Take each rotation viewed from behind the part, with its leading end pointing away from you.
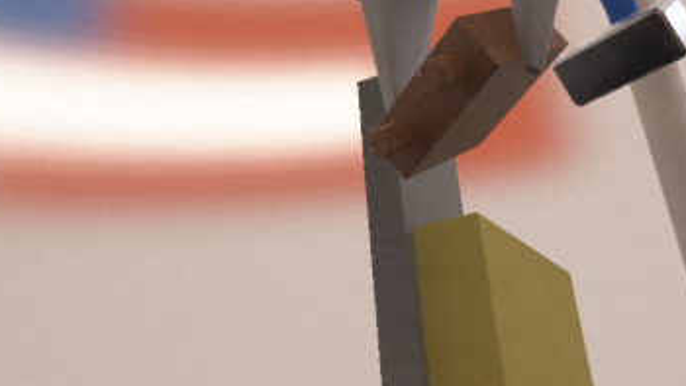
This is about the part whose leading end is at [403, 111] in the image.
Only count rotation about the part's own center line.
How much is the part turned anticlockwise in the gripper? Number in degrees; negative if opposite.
-18
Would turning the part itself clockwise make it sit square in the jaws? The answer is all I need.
no
